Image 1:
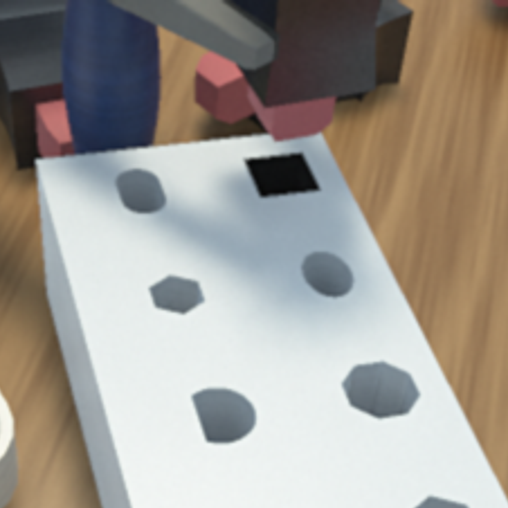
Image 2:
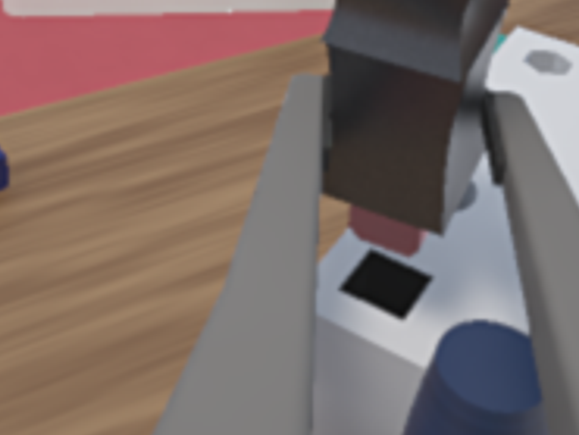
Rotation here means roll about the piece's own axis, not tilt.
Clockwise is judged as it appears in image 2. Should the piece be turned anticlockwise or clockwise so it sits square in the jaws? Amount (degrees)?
22.1 degrees anticlockwise
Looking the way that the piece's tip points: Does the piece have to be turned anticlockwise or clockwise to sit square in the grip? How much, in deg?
22.1 degrees anticlockwise
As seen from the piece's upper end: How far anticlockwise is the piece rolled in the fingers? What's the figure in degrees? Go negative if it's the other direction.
-22.1
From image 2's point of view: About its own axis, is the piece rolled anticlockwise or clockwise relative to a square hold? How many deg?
22.1 degrees clockwise
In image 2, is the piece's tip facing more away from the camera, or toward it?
away
